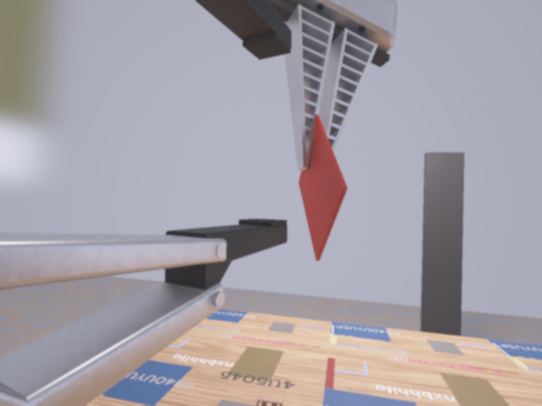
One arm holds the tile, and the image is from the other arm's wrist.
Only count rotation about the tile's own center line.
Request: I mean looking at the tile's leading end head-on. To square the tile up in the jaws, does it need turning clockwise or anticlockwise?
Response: Clockwise
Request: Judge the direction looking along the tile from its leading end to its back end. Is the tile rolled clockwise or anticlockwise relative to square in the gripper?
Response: Anticlockwise
